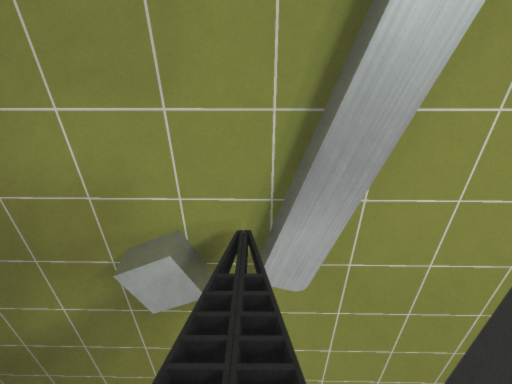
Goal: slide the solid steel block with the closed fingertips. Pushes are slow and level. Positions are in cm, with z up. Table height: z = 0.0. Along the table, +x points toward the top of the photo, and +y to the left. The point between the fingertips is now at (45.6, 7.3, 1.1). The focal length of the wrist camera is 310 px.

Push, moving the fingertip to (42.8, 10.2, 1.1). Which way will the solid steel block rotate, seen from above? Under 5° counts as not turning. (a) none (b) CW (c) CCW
b

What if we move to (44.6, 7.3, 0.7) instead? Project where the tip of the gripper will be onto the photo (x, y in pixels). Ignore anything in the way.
(245, 246)
